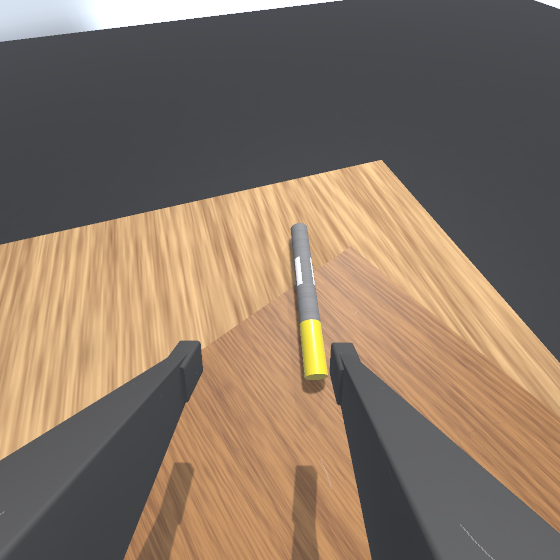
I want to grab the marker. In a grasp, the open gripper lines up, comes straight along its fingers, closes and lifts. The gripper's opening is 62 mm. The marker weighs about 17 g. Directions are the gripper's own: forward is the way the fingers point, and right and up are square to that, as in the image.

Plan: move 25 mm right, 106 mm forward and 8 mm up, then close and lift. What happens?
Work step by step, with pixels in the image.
Open fingertips: [267, 280] and [342, 280]
Their height above the table: 12 mm
Way in: clear.
The fingers overlap it by 15 mm from their tips.
Width at the pads: 15 mm
Once gripped, the pads press on it about 5° from head-on.
Weight: about 17 g
Center of mass: [306, 291]
The pads can hold that.
Answer: It's held firmly, and lifts cleanly.
